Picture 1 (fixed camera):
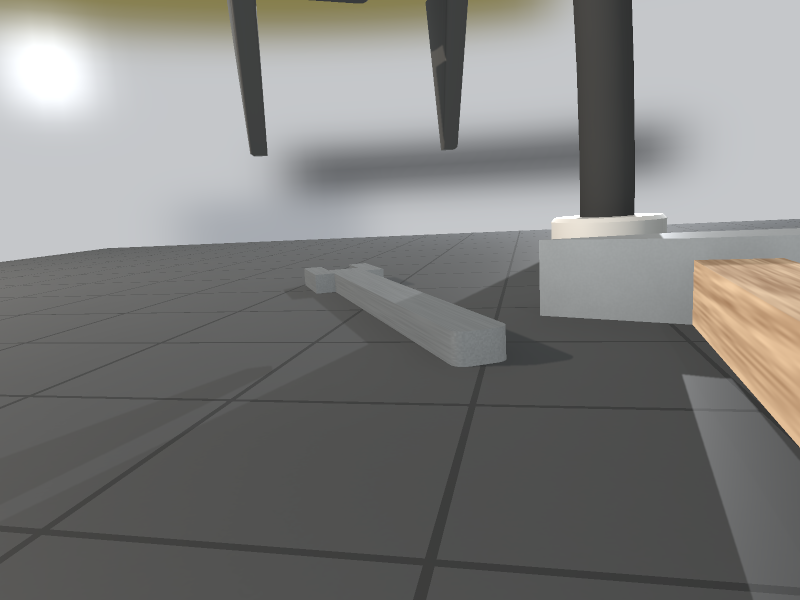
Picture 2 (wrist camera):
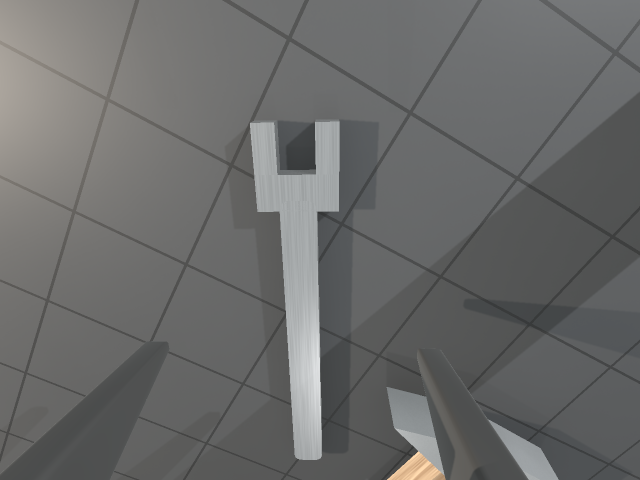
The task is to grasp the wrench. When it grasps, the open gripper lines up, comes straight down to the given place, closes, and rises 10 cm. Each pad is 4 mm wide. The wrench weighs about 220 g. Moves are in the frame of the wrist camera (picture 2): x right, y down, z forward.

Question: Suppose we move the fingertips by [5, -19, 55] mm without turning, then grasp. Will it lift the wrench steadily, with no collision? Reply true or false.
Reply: true
